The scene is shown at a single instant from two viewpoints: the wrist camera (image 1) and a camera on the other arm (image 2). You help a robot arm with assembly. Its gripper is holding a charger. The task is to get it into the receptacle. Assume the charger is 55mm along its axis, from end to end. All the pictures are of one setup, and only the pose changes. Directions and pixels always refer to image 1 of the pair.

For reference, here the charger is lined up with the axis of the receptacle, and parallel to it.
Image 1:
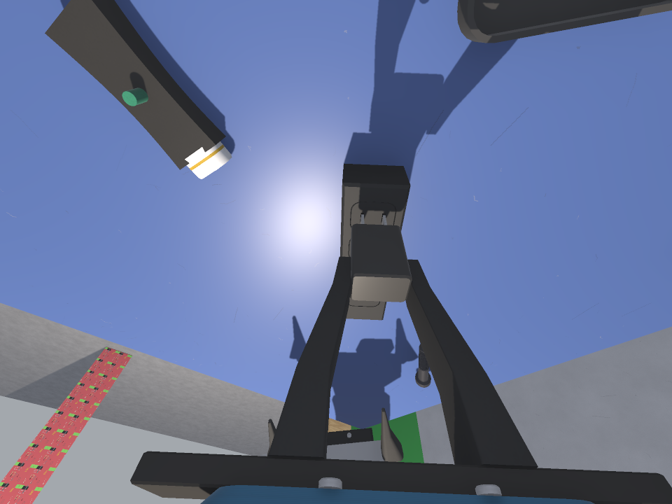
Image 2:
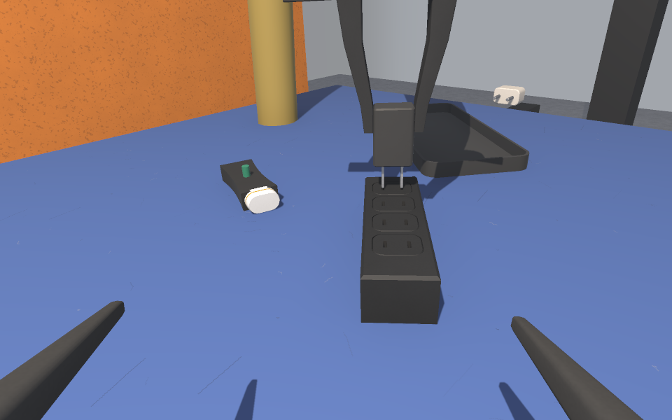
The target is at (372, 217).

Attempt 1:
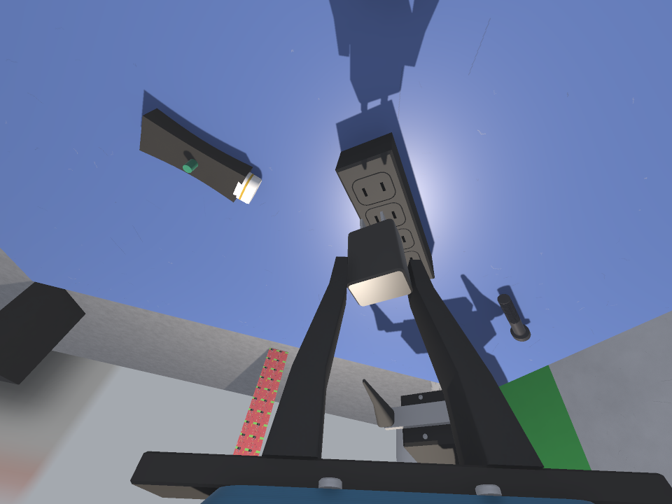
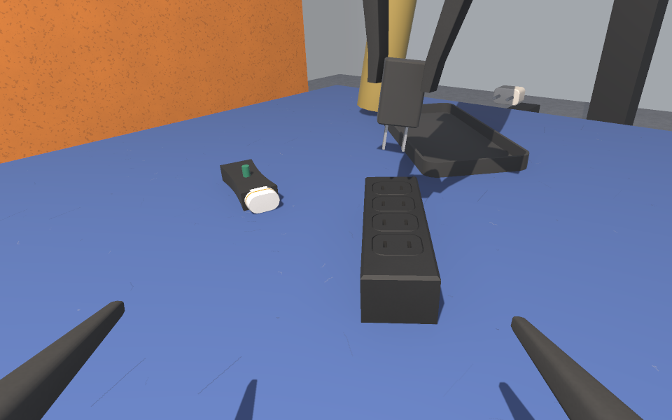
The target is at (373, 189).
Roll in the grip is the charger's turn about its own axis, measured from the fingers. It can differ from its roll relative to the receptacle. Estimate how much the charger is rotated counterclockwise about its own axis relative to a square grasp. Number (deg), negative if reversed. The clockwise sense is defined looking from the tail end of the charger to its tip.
27
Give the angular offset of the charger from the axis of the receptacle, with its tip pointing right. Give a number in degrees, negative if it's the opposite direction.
-6
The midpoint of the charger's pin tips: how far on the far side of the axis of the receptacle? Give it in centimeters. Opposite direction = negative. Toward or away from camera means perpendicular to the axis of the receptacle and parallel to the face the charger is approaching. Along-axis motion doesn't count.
0.2
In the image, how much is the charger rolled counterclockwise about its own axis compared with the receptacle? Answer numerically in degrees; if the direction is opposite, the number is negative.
1
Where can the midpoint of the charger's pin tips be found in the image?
(372, 219)
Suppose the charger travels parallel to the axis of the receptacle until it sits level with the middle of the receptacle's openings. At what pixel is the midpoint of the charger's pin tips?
(375, 192)

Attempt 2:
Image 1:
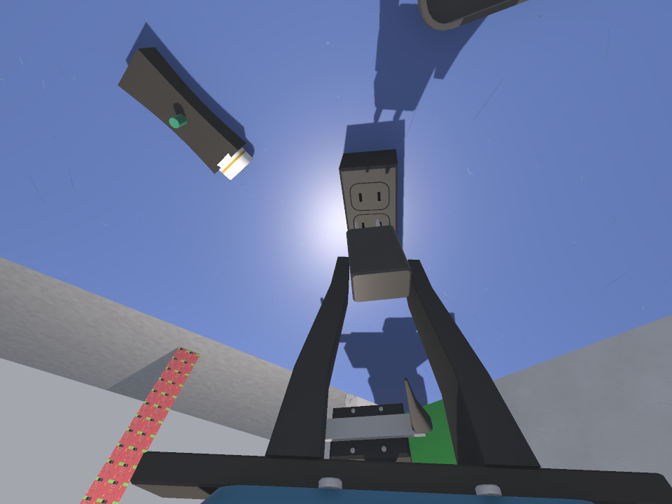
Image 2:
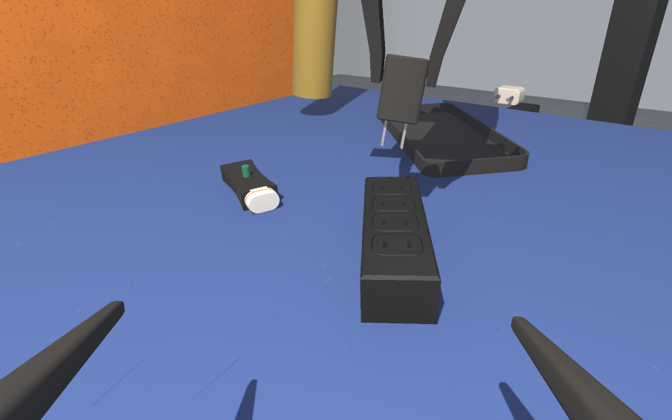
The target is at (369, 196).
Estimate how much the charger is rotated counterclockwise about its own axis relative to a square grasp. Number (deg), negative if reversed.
7
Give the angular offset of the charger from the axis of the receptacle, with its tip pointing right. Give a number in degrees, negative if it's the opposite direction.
-9
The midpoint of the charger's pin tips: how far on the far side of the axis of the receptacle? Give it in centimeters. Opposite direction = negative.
0.2
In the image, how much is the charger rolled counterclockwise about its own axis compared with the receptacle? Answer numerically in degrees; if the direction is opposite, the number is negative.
-2
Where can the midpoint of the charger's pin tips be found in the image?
(366, 224)
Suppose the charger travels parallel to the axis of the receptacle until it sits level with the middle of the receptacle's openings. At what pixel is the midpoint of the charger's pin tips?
(368, 199)

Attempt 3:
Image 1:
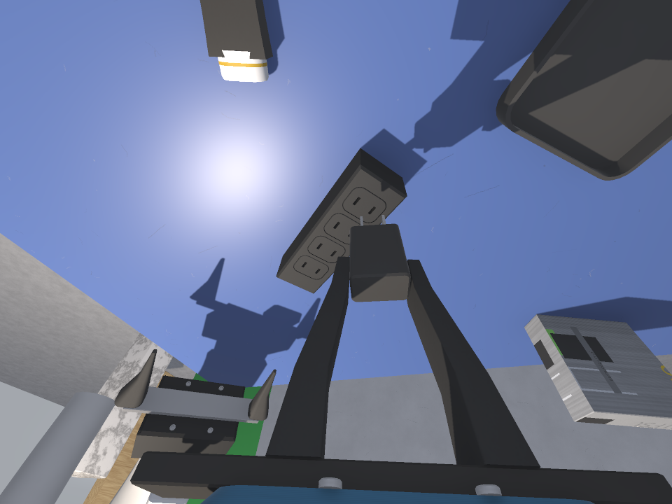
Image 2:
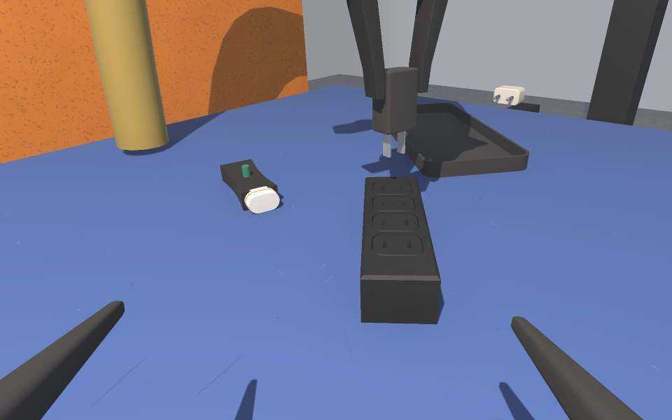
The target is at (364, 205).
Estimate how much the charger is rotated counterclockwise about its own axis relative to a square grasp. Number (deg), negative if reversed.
7
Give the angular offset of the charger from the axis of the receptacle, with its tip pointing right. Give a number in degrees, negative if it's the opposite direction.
-2
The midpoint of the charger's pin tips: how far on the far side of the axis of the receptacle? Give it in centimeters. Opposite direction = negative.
-0.4
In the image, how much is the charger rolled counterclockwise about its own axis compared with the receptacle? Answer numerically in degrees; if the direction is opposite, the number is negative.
39
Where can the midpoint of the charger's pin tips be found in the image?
(372, 219)
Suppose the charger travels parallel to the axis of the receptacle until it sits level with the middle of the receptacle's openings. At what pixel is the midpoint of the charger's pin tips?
(371, 200)

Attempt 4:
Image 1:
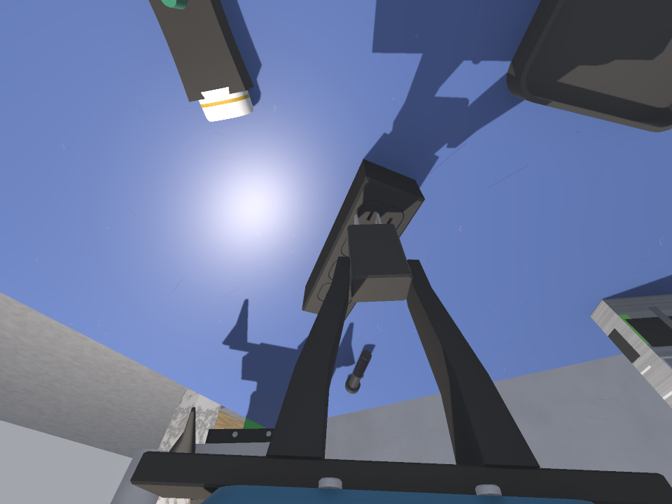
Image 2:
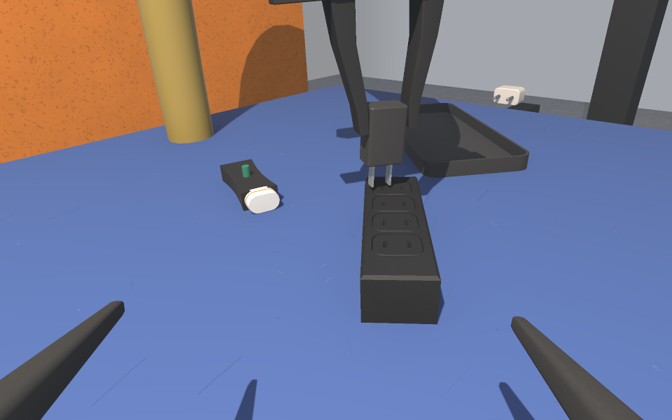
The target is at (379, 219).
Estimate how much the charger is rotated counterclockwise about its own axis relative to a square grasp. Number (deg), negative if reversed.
1
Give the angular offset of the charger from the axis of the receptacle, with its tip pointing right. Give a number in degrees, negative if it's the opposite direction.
-2
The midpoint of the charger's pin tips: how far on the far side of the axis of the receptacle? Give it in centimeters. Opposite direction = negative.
-0.4
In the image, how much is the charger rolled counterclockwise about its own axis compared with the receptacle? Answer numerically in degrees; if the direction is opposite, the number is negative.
22
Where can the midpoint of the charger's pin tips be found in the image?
(366, 218)
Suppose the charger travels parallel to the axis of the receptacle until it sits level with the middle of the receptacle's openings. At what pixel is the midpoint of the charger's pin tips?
(366, 215)
